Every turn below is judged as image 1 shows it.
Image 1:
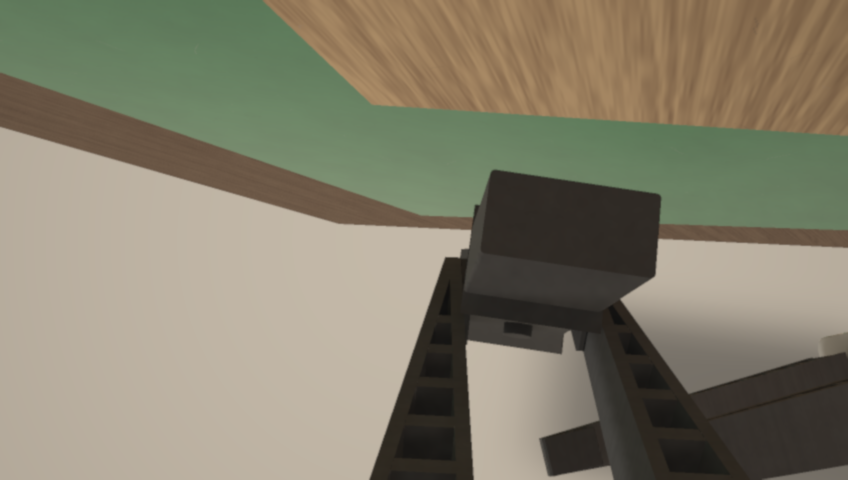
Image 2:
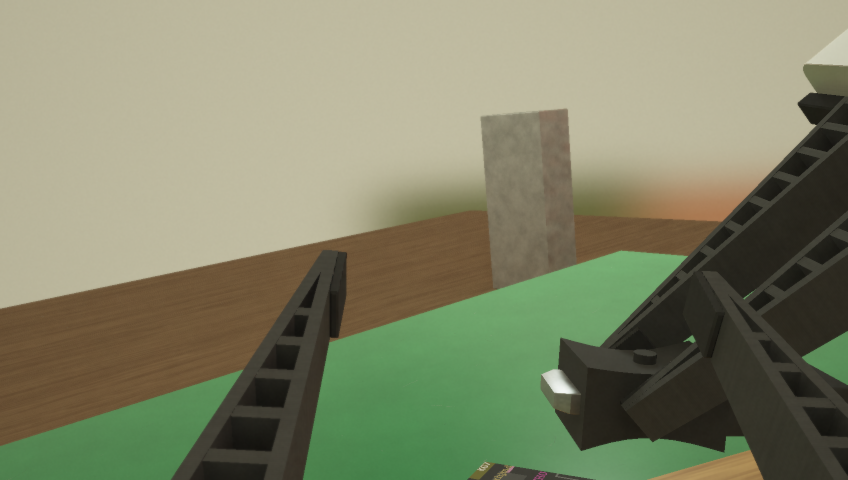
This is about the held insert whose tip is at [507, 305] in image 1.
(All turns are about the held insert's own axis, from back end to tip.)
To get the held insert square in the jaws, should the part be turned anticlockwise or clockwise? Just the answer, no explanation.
Anticlockwise
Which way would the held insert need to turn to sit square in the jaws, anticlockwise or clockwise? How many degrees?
Anticlockwise, 5°
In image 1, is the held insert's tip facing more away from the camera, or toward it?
Away
